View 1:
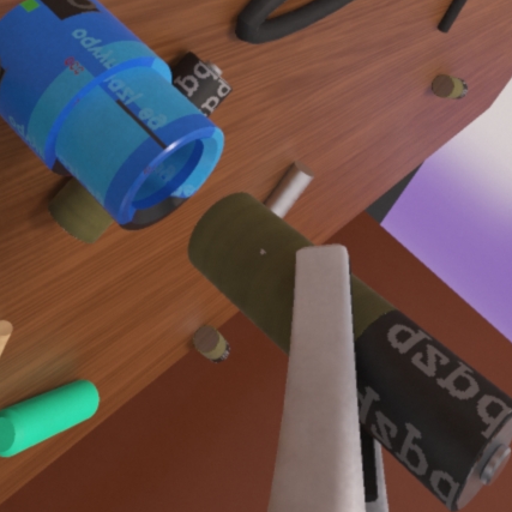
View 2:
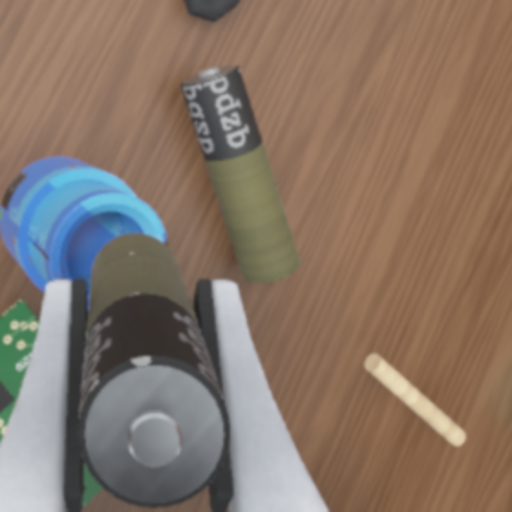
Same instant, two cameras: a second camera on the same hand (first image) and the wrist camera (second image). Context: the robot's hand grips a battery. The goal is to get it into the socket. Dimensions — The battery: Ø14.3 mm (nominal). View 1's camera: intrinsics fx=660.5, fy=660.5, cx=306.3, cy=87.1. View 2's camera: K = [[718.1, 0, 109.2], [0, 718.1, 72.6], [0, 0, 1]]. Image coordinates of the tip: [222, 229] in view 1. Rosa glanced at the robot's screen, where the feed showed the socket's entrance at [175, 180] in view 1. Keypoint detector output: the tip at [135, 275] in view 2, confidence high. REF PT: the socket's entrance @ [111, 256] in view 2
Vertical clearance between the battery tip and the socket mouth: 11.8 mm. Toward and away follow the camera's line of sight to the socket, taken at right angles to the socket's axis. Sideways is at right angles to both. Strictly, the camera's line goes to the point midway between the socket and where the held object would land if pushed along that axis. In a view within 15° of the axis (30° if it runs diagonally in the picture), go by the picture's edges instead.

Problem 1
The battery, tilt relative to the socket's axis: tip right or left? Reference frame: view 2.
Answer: Right

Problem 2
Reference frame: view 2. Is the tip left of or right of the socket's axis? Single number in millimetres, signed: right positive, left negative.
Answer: 0

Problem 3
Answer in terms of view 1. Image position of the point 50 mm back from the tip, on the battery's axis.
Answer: [490, 460]

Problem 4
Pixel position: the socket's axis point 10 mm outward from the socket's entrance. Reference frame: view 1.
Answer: [215, 221]

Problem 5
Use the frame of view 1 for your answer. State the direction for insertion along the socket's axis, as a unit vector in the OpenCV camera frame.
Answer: [-0.72, -0.61, 0.33]

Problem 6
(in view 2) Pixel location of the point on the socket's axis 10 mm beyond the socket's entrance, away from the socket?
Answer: [130, 271]

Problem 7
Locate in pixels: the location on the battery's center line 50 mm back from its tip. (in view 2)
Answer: [154, 434]

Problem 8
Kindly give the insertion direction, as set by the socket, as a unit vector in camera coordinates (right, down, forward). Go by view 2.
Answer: [-0.33, -0.01, 0.95]

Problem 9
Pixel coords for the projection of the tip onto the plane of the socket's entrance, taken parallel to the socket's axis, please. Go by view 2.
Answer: [111, 257]

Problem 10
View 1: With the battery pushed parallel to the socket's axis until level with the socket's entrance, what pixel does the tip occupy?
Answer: [174, 181]
